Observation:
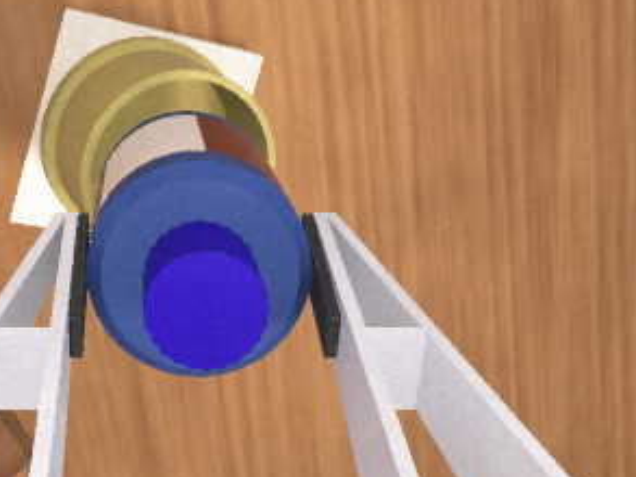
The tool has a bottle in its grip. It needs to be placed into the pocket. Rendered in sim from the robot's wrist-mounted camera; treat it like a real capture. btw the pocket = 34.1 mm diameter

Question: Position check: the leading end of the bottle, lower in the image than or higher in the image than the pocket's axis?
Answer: lower

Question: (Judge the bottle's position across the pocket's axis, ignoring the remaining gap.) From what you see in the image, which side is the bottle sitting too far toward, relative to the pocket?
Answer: The left

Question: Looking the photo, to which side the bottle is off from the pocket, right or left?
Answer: Left

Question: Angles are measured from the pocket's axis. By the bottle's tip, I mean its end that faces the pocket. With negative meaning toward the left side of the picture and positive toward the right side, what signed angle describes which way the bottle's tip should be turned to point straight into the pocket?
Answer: -18°

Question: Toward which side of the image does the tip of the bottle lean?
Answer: Right

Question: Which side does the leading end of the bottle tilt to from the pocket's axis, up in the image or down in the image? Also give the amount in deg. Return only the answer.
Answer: 4 degrees down

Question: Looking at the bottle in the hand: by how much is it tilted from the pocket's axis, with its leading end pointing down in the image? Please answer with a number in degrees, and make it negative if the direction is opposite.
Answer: +4

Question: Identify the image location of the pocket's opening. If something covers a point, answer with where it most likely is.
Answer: [181, 171]

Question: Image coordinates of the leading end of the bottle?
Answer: [185, 194]

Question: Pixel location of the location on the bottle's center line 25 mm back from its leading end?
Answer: [193, 240]

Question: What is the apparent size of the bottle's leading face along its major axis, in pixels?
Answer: 152

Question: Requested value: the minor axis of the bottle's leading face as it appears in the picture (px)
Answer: 146

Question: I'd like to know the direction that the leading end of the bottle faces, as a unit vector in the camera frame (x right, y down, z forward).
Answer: [0.00, -0.15, 0.99]

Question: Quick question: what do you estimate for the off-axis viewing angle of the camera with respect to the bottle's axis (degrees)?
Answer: 16

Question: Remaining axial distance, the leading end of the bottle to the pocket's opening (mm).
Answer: 6 mm

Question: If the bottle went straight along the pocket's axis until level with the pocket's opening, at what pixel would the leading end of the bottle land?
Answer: [173, 183]

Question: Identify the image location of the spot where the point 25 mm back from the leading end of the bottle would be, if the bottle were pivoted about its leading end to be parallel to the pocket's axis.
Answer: [245, 247]
